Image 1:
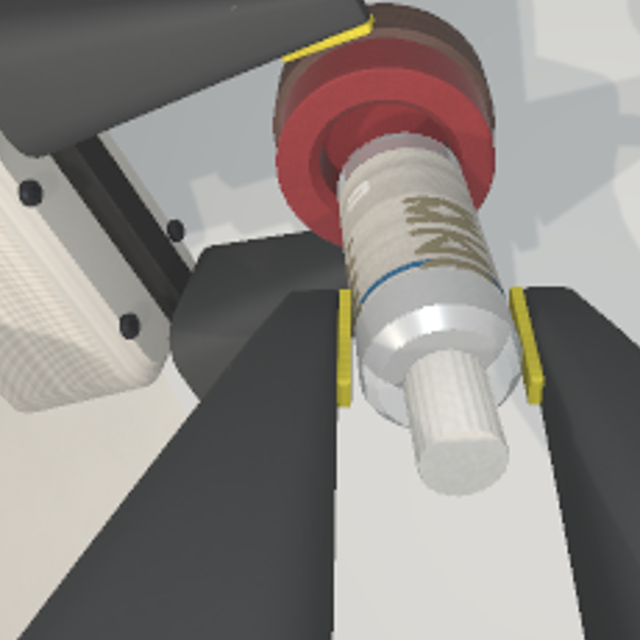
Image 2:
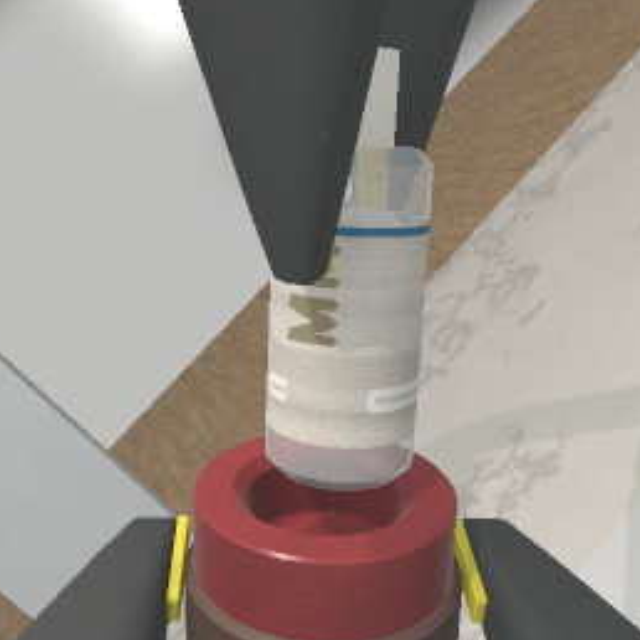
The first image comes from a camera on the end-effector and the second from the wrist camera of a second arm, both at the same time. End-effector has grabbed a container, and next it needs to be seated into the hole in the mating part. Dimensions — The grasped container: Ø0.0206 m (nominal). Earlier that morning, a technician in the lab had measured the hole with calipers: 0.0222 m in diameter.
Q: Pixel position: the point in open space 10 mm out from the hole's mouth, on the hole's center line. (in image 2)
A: (325, 420)

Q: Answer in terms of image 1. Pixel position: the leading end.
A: (399, 180)

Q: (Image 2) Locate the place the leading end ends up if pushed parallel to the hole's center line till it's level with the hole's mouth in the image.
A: (336, 480)

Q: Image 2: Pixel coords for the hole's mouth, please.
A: (323, 485)

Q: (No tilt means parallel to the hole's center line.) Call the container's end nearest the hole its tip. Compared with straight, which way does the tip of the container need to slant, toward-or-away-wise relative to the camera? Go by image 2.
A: Away from the camera

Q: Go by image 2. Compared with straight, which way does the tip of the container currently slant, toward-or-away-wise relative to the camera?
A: Toward the camera

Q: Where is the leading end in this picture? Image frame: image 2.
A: (337, 466)

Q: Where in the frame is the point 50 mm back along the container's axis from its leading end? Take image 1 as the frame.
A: (453, 418)

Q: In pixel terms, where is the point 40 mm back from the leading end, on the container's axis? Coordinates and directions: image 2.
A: (352, 180)

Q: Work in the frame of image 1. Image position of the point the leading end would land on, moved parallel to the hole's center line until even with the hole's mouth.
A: (398, 172)

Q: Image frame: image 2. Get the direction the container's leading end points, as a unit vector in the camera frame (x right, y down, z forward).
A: [-0.03, 0.98, 0.20]

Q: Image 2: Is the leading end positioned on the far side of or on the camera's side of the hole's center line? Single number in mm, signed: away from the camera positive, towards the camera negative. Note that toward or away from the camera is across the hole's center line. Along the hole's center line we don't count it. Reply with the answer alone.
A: 1.6

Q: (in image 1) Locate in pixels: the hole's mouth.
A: (385, 166)

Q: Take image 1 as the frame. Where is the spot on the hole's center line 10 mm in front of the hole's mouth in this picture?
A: (387, 202)

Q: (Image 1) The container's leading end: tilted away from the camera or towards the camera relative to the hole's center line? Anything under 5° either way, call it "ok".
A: ok
